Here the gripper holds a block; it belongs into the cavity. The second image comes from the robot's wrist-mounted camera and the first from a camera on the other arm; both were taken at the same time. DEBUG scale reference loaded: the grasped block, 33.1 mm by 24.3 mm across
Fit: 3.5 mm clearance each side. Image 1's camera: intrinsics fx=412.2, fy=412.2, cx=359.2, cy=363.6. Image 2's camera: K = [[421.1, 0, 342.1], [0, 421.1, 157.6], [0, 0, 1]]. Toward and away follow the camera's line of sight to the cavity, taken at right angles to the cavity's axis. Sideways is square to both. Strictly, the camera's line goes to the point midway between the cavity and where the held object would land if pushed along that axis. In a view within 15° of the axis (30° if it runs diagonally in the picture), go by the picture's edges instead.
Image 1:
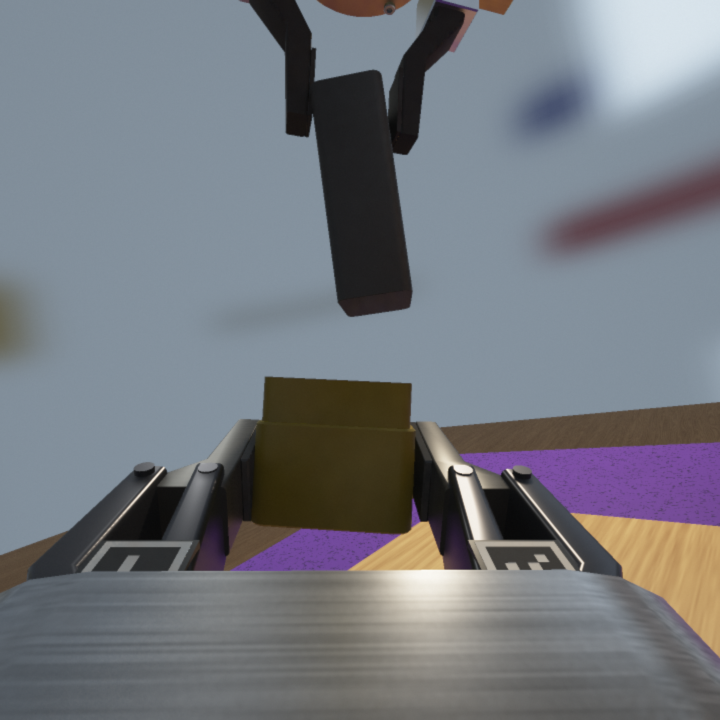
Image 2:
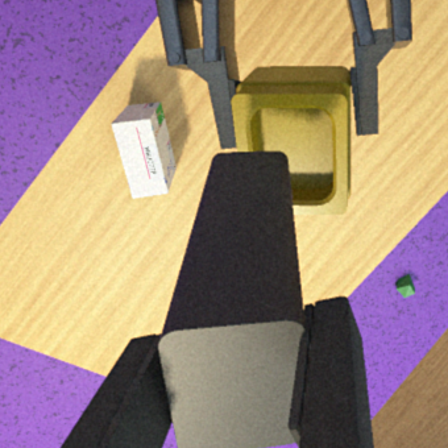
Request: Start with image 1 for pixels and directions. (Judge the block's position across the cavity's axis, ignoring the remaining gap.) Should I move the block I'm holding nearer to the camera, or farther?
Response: I should move it nearer.
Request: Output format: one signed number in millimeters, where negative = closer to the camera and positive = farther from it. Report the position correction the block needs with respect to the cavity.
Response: -1.3
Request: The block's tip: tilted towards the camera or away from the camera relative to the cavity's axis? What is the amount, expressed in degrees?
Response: towards, 1°
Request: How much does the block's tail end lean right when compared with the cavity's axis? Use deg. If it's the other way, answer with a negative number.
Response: -10
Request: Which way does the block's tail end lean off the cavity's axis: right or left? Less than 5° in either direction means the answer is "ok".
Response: left
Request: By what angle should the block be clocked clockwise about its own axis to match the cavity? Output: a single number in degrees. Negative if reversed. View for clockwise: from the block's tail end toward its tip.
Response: -3
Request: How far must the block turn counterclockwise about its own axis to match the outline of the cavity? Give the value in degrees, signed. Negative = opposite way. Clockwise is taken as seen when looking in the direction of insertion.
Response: +3
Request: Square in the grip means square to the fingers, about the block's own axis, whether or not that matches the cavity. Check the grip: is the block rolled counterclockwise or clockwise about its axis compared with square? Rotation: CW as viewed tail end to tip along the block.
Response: clockwise
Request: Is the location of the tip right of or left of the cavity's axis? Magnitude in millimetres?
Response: right, 10.1 mm
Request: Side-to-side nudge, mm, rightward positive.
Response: -10.1 mm
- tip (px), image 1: [377, 305]
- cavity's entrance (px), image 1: [344, 380]
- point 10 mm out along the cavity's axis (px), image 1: [345, 351]
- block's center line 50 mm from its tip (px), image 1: [358, 168]
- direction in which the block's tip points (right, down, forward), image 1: [0.13, 0.99, -0.06]
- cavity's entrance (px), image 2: [292, 158]
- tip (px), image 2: [252, 196]
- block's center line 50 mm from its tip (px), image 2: [245, 304]
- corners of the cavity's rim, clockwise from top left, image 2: [247, 109], [331, 109], [333, 202], [257, 202]
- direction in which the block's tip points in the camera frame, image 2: [-0.16, -0.41, 0.90]
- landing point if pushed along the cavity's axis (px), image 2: [267, 162]
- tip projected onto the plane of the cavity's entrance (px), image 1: [373, 382]
